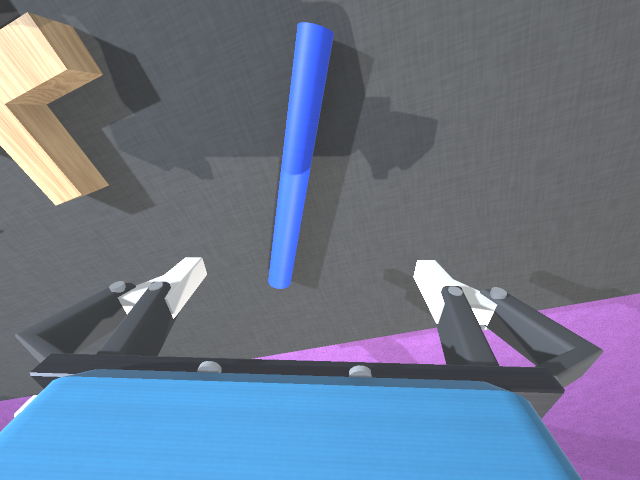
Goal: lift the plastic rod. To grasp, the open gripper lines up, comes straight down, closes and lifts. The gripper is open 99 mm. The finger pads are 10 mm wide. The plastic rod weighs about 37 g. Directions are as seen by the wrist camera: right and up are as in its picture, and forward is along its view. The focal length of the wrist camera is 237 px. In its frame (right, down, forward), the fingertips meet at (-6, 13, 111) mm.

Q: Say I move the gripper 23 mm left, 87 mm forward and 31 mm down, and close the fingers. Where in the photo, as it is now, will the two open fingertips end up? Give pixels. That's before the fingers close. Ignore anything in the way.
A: (227, 292) and (345, 294)

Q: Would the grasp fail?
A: Yes

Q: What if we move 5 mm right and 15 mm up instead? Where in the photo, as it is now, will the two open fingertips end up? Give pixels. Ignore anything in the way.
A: (214, 234) and (425, 235)

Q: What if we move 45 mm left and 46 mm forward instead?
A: (171, 258) and (318, 260)

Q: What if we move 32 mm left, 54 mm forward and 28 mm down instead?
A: (196, 297) and (336, 299)
